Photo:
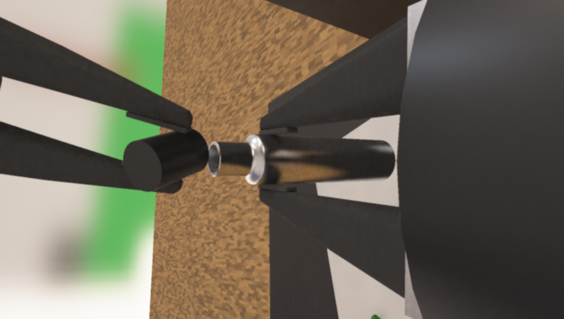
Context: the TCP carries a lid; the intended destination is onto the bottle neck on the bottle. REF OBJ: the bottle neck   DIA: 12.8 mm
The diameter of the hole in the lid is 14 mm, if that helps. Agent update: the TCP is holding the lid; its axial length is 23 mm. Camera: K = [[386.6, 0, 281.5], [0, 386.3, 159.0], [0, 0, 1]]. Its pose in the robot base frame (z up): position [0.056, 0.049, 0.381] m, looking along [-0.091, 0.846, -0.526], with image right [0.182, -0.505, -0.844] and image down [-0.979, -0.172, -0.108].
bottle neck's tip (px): (213, 158)
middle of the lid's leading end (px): (191, 150)
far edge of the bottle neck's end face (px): (206, 158)
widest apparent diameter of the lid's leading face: 46 px
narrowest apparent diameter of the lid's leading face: 34 px
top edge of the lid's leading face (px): (187, 127)
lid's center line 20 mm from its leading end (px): (150, 163)
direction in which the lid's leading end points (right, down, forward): [0.47, -0.24, 0.85]
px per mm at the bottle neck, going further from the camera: 1.0
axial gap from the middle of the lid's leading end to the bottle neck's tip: 6 mm
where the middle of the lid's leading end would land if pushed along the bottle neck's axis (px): (207, 150)
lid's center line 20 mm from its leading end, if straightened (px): (134, 149)

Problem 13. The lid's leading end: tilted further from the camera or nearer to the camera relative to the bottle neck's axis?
further

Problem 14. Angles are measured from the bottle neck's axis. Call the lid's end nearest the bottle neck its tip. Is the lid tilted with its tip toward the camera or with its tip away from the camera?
It's tilted 30° with its tip away from the camera.

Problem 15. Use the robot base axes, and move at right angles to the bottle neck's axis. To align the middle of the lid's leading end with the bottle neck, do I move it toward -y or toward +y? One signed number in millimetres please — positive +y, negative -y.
-7

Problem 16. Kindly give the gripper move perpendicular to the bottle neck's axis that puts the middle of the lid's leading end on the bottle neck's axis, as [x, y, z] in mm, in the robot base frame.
[-2.0, -6.6, -0.3]

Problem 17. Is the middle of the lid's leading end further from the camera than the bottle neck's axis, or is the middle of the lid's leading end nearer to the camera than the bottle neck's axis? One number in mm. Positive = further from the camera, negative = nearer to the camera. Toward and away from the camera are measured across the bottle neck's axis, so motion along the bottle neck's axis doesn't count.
6

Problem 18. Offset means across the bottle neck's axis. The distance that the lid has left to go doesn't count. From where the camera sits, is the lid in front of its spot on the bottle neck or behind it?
behind

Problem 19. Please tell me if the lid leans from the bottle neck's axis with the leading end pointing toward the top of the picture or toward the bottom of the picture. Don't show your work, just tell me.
up

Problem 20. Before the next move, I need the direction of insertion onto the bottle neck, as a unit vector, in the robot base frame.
[0.10, 0.01, -1.00]

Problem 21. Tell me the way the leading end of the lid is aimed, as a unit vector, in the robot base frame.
[0.24, 0.52, -0.82]
